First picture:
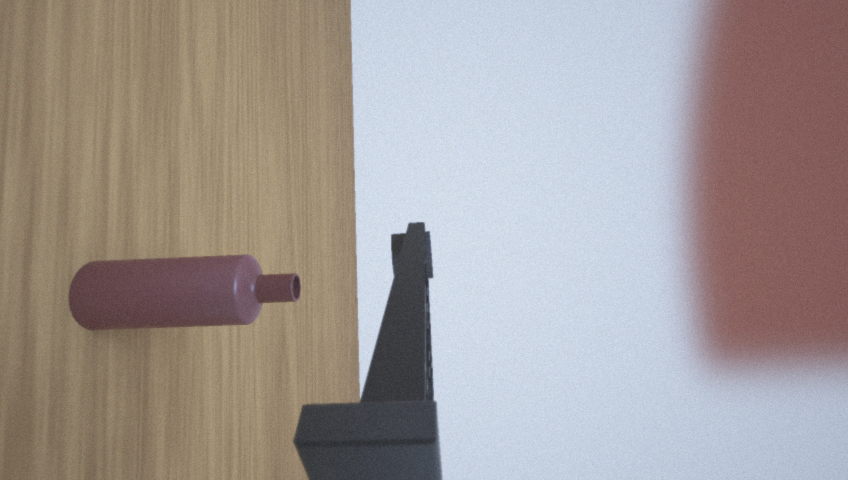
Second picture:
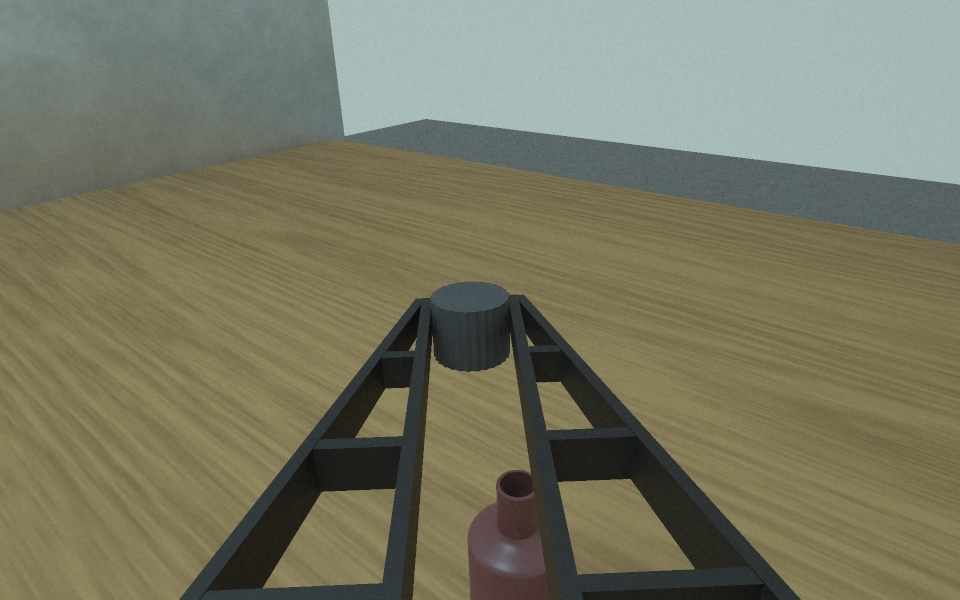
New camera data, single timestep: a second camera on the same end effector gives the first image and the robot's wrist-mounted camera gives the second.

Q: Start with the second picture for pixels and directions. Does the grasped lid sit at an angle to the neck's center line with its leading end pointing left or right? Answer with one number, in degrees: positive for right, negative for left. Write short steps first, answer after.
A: Leading end at (472, 352)
10 mm back along its center line: (470, 315)
If it were straight, that would be at (470, 316)
The difference has a component of 0.2 px left
At about 4.16 px/mm, that's 0.2 / 4.16 = 0.0 mm
Its rear end leans asin(0.0 / 10) = 0° that way
So: 0
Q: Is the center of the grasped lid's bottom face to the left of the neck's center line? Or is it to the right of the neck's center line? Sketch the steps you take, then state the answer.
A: Leading end at (472, 352), neck at (517, 484)
Gap along the axis ≈ 41.0 mm
Pushed straight on, it lands at (476, 478)
Its miss has a component of 40.8 px left
Scale that way ≈ 3.62 px/mm
Offset = 40.8 / 3.62 = 11.3 mm
So: Left
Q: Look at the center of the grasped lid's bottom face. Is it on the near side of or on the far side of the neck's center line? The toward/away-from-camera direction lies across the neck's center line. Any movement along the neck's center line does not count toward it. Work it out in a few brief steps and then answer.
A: The second picture: leading end at (472, 352), neck at (517, 484)
The first picture: leading end at (393, 257), neck at (296, 287)
Let g be the gap along the axis, d the offset away from the second picture's camera, and s the offset to the right in the second picture
s ≈ -11.3 mm
In the second picture it looks 30.8 mm out along the axis: 0.72 g + 0.69 d + 0.03 s = 30.8
In the first picture it looks 37.2 mm out along the axis: 0.95 g + 0.25 d + 0.2 s = 37.2
Solving: g = 40.9 mm, d = 2.5 mm
So: Far side
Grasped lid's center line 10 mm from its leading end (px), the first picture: (418, 255)
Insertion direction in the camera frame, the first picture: [-1.00, 0.04, 0.05]
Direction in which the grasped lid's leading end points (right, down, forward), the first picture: [-1.00, 0.08, 0.00]
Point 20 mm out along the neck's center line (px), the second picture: (517, 425)
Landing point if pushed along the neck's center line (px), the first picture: (291, 261)
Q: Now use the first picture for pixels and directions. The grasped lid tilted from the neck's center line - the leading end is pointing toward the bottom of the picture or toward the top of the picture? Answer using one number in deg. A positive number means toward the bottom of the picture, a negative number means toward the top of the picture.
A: +2
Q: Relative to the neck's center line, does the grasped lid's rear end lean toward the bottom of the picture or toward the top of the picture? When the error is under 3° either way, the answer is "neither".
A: neither
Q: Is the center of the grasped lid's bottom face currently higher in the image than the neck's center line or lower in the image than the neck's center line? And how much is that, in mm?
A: 10.5 mm higher
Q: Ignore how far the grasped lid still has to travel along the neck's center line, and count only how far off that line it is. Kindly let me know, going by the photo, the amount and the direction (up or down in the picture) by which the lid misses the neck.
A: Up, 10.5 mm
